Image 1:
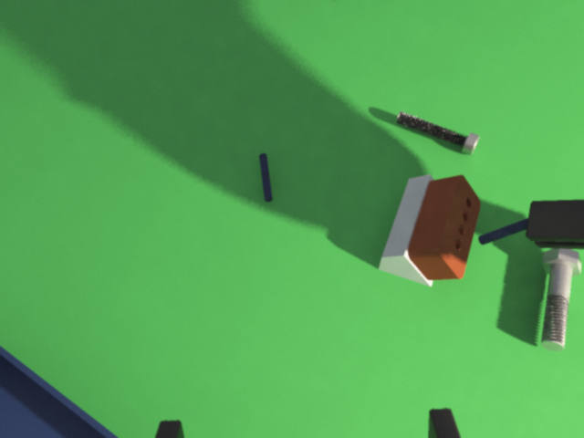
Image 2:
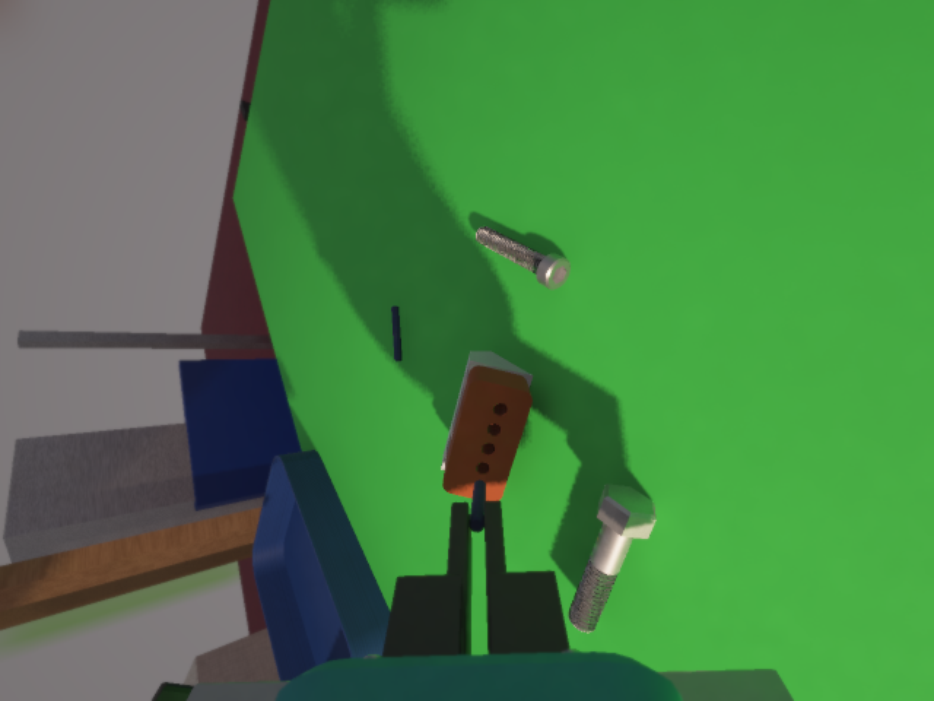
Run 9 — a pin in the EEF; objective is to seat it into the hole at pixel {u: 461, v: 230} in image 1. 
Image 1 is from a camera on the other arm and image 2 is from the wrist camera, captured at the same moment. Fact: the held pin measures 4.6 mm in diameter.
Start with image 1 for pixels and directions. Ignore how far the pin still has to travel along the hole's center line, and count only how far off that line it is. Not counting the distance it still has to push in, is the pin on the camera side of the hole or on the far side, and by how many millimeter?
On the camera side, 6.5 mm.
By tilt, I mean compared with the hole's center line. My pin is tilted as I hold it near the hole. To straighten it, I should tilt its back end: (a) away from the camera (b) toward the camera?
b
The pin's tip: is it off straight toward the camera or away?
Toward, by 5°.
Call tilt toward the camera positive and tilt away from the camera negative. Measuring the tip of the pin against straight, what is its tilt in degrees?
+5°
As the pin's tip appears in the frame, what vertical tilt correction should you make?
Tip tilted up
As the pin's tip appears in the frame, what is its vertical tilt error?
Tip tilted down
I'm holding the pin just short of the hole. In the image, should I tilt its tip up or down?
Up
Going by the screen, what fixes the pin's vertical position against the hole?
Bring it higher
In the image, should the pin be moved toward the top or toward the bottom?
Top
